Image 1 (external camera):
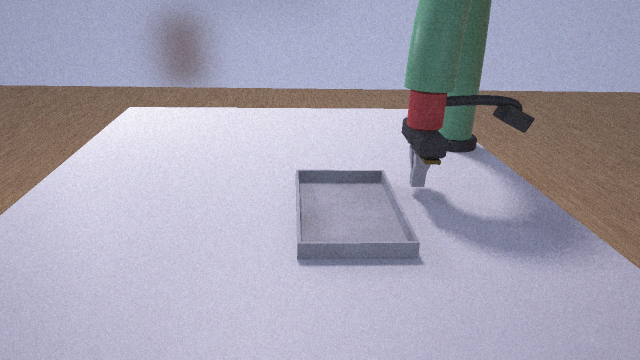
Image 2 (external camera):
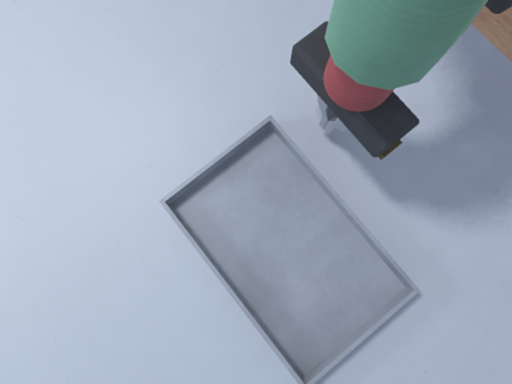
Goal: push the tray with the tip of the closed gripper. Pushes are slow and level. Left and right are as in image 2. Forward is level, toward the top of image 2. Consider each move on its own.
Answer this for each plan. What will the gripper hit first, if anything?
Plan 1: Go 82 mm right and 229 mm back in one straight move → The tray
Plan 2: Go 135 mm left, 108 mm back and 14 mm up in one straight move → The tray
